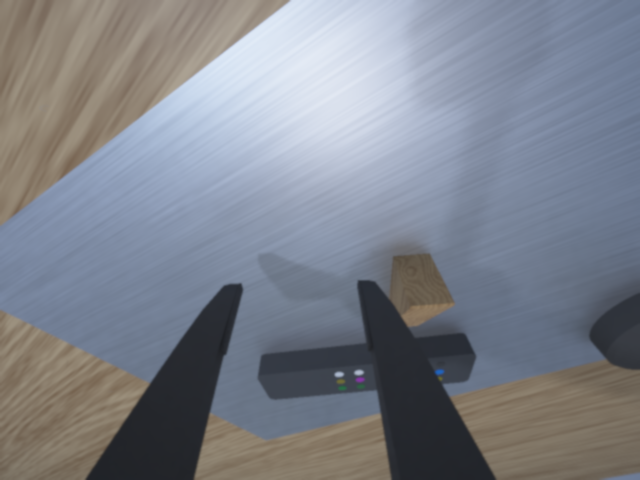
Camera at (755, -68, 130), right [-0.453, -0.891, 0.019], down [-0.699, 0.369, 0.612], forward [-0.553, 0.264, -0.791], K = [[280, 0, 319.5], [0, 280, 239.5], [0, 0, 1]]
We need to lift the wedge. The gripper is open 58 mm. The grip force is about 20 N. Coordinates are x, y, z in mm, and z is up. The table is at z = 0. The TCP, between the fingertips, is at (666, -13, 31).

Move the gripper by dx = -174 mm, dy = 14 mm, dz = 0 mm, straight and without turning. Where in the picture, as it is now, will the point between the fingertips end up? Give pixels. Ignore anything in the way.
(385, 412)

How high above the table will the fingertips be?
31 mm

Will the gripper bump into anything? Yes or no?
No
